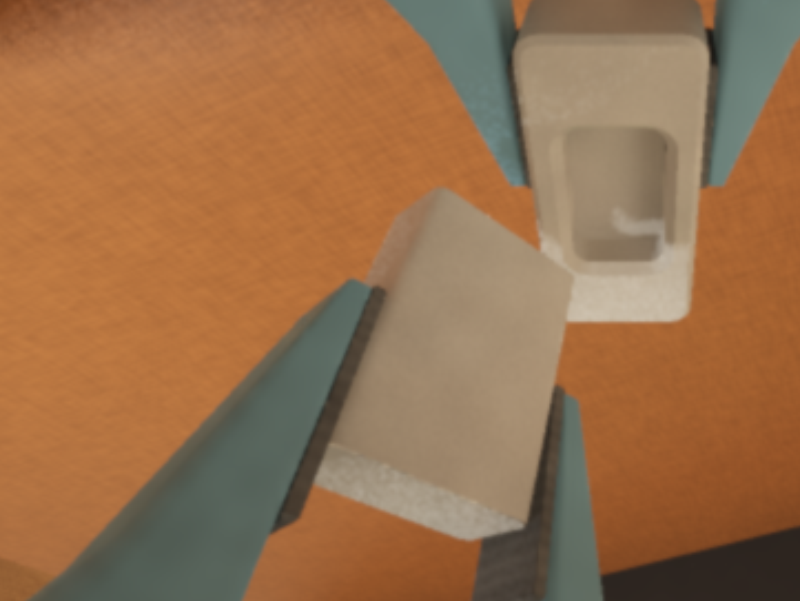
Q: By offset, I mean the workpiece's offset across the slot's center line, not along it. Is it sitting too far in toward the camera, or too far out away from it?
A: Too far out away from it
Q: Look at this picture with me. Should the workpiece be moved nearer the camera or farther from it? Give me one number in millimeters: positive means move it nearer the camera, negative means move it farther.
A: +6 mm
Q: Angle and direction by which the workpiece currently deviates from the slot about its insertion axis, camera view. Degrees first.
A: 41.8° counterclockwise
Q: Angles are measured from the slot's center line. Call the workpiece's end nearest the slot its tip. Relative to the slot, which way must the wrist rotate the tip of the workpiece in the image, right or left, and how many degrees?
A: Left, 3.9 degrees
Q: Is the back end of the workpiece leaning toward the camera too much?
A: No
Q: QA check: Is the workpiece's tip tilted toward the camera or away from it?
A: The tip is tilted 4.7° toward the camera.
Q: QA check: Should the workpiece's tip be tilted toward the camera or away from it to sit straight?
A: The tip should be tilted 4.7° away from the camera.
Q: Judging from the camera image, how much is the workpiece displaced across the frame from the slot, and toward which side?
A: 22 mm toward the left
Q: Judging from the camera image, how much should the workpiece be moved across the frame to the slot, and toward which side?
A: 22 mm toward the right
